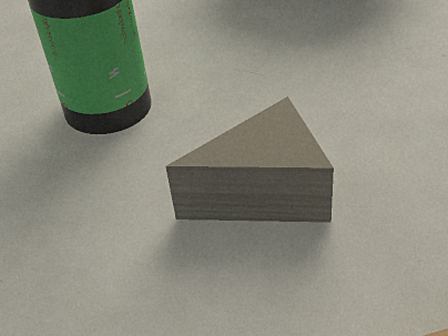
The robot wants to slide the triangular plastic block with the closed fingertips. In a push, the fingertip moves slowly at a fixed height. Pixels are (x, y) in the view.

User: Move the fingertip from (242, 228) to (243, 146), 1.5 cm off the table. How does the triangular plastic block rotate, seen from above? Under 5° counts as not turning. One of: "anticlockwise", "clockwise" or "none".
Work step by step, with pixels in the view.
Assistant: In the view, it goes mostly up.
The center of mass is at (264, 169).
The push's line passes left of the center of mass.
Pushing up, left of the center of mass, turns it clockwise.
Answer: clockwise
